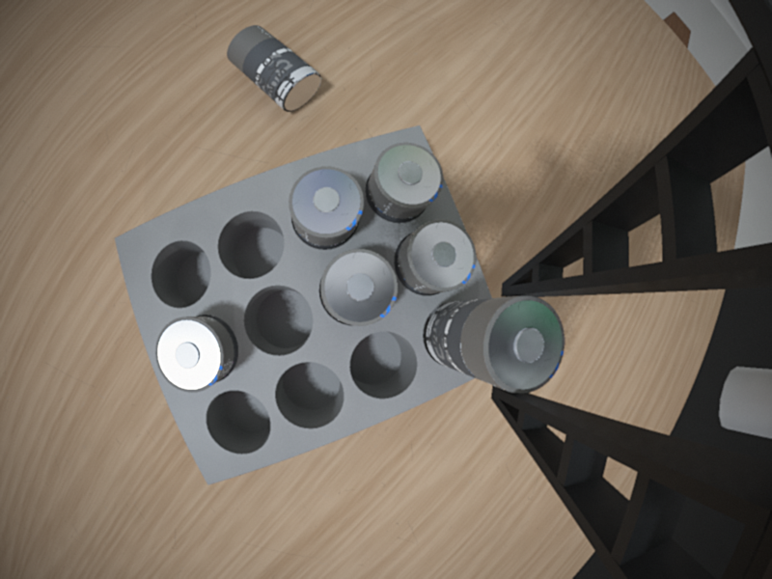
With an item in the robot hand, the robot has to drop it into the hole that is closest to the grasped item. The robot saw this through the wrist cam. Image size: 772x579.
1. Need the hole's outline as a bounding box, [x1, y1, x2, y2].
[422, 301, 483, 367]
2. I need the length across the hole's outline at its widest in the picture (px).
66 px
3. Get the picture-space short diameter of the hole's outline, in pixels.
60 px
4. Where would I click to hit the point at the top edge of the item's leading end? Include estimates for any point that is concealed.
(462, 302)
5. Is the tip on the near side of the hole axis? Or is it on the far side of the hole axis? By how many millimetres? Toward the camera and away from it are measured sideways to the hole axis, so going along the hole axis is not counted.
near side, 2.1 mm
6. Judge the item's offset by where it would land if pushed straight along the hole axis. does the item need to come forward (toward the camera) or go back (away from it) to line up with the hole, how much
back, 2.1 mm
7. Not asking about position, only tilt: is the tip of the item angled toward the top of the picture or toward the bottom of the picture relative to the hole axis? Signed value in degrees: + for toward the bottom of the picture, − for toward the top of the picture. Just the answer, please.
0
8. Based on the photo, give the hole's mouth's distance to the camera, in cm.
15.0 cm
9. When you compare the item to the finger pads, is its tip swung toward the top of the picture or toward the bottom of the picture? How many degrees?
down, 1°
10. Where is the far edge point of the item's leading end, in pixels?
(487, 339)
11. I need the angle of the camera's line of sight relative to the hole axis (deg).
22°
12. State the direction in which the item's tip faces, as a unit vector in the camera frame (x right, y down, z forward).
[-0.18, 0.06, 0.98]
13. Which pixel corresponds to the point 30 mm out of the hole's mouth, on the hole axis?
(486, 339)
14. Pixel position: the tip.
(457, 334)
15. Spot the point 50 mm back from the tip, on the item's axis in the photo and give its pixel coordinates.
(527, 345)
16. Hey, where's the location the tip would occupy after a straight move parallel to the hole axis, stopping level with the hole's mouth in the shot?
(449, 333)
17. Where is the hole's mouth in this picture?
(454, 334)
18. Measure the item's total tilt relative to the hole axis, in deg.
0°
